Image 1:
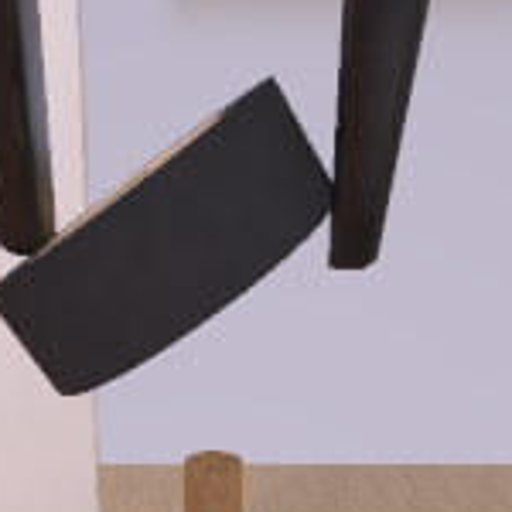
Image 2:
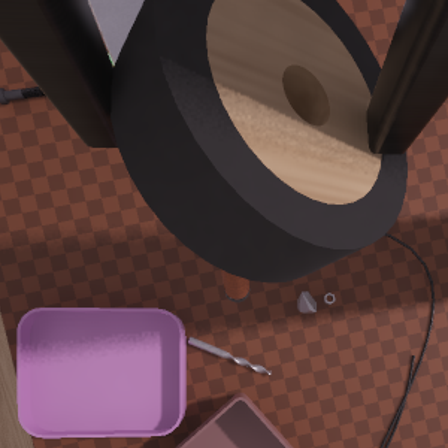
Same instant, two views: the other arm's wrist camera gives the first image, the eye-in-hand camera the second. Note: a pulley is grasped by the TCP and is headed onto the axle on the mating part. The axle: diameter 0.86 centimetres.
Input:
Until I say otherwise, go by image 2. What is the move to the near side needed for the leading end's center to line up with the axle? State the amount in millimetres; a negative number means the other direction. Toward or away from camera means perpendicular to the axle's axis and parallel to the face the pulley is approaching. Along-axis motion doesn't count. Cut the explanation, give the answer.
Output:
-18
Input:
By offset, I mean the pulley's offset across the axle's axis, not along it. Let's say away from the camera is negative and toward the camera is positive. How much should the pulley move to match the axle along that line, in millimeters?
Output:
-18 mm
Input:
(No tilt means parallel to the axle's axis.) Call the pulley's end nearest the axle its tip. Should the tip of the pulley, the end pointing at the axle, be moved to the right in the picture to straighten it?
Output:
Yes
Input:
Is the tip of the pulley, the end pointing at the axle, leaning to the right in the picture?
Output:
No
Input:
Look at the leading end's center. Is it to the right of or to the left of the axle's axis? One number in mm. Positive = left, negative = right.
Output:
-5
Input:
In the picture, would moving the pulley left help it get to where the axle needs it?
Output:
Yes
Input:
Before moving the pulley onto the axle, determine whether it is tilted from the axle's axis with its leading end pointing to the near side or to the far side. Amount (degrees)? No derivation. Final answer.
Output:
0°
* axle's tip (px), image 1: [213, 462]
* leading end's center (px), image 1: [194, 296]
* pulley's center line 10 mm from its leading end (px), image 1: [155, 236]
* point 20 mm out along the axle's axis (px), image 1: [212, 322]
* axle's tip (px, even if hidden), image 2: [219, 132]
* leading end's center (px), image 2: [245, 154]
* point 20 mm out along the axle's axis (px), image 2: [212, 64]
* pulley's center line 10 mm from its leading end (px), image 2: [277, 124]
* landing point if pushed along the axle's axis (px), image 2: [246, 203]
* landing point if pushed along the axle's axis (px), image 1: [196, 416]
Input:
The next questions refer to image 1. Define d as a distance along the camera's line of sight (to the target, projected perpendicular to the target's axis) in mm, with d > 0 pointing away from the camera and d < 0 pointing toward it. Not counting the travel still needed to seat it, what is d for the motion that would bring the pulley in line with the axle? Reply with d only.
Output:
-18
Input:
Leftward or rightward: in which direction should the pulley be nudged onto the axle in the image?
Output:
Rightward
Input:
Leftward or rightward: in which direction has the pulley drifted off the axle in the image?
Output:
Leftward
